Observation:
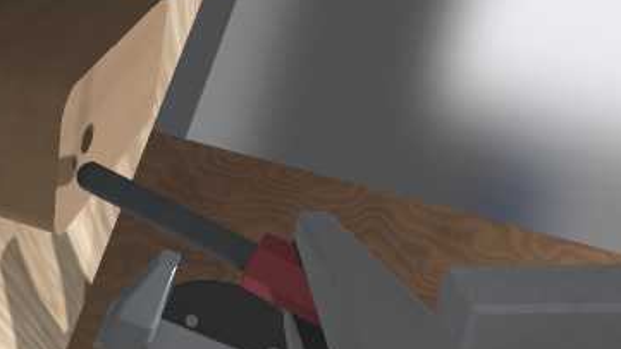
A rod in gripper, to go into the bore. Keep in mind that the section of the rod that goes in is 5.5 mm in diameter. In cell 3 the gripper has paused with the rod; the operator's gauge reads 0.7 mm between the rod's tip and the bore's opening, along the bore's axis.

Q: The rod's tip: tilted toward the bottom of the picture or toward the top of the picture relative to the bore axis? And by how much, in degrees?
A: 11° up
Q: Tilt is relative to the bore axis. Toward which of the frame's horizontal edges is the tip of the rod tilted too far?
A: Toward the top edge
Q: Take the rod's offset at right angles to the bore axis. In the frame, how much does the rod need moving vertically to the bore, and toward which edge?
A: 6.2 mm, toward the top edge
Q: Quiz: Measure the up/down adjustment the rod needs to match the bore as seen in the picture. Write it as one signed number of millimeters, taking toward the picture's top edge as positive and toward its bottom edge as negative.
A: +6.2 mm
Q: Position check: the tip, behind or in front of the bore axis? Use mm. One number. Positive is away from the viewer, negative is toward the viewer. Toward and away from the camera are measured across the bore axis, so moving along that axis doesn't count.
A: -2.2
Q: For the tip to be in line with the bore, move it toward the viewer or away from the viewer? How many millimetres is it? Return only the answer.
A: 2.2 mm away
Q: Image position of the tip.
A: (78, 170)
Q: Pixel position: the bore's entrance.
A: (87, 138)
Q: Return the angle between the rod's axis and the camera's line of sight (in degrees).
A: 74
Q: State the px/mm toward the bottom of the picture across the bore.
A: 5.3
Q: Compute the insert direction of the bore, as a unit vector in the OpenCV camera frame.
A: [-0.92, -0.25, 0.29]
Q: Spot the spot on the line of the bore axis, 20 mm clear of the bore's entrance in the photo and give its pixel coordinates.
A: (189, 166)
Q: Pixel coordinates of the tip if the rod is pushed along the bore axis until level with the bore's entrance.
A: (75, 169)
